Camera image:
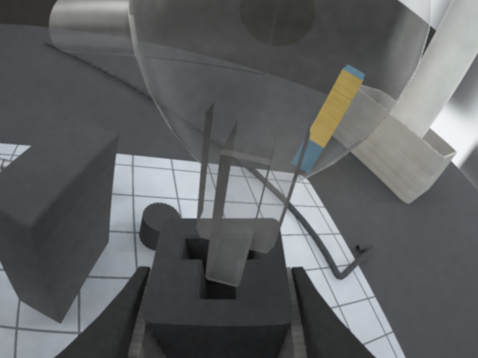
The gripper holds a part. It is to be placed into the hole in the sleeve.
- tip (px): [230, 255]
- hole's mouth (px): [218, 264]
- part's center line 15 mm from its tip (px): [250, 156]
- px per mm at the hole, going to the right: 6.5
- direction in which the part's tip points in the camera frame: [-0.13, 0.79, 0.60]
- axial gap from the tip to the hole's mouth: 6.6 mm
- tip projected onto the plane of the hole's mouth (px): [230, 283]
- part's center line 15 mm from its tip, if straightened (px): [228, 155]
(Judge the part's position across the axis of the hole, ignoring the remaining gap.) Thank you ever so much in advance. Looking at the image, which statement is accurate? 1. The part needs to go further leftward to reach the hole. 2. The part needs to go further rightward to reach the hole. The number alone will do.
1
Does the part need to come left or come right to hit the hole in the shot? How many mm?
Left, 1.7 mm
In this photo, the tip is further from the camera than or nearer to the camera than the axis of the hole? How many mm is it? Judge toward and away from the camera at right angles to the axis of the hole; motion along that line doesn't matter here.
nearer, 3.5 mm
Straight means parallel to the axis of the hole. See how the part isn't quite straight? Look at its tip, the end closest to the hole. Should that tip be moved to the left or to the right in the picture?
Right
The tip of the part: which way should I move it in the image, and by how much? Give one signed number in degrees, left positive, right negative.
-8°
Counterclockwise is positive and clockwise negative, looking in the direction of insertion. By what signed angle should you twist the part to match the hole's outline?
+12°
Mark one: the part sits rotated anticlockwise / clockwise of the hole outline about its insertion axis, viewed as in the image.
clockwise
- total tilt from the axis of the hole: 8°
